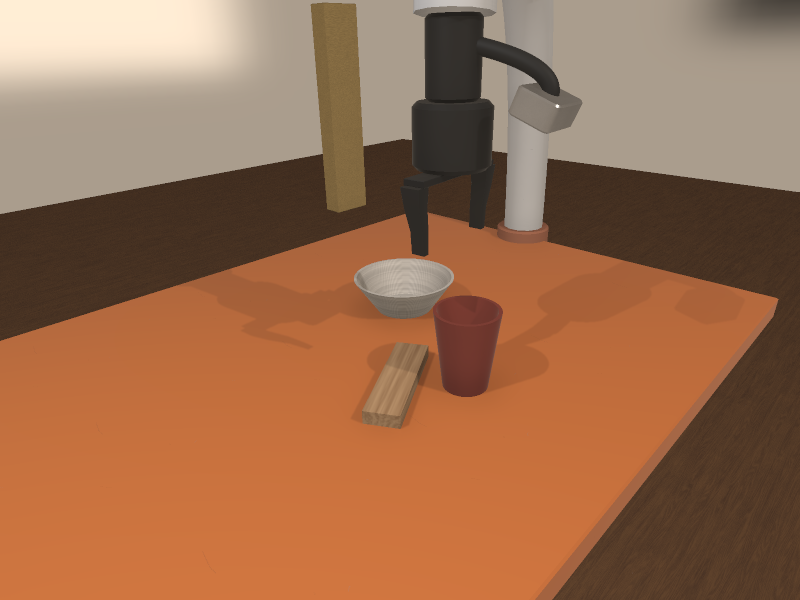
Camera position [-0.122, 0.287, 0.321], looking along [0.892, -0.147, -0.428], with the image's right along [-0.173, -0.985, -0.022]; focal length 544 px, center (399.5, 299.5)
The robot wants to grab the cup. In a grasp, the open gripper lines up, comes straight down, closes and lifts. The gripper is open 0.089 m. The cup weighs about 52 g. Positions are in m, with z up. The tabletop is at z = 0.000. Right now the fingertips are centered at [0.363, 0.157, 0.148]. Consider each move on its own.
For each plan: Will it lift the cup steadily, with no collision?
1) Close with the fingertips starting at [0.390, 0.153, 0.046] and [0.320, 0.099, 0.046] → No.
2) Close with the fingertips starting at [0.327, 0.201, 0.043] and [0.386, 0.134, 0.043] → No.
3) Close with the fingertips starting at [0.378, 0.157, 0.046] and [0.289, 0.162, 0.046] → Yes.
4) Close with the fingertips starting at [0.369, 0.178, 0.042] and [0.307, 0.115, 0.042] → Yes.
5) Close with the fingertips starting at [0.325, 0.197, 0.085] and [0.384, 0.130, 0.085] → No.
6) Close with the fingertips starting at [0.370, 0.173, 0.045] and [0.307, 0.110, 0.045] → Yes.
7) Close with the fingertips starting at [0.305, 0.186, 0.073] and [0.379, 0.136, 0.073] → Yes.
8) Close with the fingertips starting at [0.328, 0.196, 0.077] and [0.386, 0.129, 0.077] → No.
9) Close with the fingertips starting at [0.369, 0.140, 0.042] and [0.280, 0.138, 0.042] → Yes.
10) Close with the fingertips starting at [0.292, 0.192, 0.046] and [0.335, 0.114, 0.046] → No.
